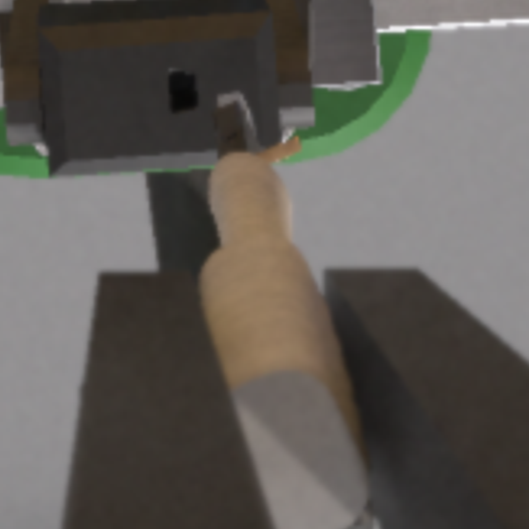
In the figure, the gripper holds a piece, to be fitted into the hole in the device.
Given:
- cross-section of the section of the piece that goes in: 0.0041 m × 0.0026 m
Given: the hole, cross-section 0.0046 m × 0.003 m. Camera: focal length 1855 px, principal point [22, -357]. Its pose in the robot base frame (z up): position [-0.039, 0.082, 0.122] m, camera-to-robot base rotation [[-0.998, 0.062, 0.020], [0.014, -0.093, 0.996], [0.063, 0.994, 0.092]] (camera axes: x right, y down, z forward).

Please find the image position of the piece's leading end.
[235, 110]
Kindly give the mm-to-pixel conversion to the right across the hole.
9.3
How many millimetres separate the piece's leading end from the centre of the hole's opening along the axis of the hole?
Unclear from nearly end-on: about 0 to 17 mm. A look from the side would help.
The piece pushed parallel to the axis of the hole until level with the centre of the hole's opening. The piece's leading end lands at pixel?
[223, 80]
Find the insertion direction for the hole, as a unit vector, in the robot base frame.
[0.00, 0.99, 0.10]
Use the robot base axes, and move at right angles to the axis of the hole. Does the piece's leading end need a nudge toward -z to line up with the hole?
No
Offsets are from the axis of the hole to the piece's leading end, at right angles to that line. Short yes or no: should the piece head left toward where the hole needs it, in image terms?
Yes
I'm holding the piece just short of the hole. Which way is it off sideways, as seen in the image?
Right.
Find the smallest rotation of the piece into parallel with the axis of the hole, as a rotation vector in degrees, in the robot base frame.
[2, 0, -3]
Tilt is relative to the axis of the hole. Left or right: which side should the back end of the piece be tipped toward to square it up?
Right
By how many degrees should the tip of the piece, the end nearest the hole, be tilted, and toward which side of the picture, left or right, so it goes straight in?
3° to the left
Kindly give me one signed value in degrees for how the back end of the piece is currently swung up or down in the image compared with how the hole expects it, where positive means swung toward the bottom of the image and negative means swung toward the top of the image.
+2°
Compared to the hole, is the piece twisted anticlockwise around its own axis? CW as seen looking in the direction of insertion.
Yes
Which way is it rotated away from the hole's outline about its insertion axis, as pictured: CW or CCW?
CCW
